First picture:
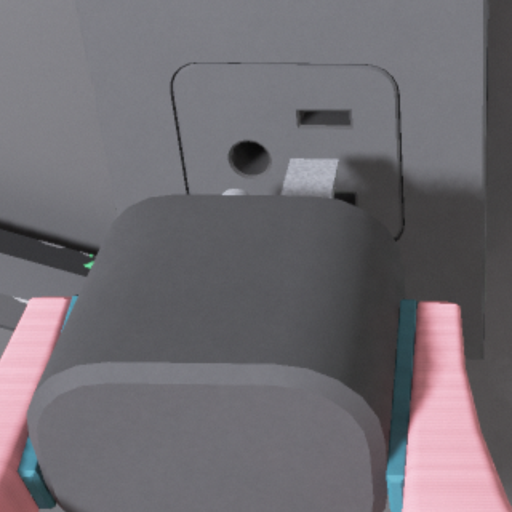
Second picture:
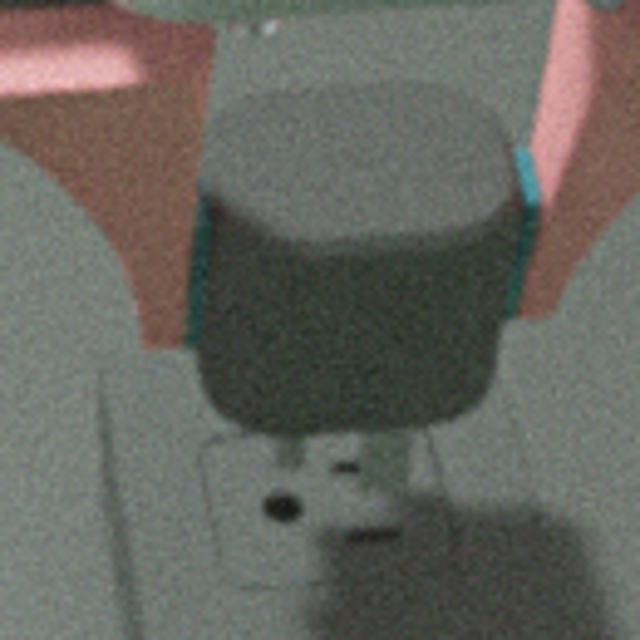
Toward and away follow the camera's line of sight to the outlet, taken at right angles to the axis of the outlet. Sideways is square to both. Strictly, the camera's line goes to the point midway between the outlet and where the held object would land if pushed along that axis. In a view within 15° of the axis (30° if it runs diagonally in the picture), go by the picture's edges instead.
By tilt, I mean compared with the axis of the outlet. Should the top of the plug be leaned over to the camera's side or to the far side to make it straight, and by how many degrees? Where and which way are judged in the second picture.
To the far side, 5 degrees.

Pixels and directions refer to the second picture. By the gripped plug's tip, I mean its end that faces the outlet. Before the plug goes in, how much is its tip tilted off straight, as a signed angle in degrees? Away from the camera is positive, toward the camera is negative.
+5°

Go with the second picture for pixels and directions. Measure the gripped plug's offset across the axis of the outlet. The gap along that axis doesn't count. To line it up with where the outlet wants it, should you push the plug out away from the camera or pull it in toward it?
Push out

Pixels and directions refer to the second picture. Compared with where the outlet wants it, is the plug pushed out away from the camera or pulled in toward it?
Pulled in
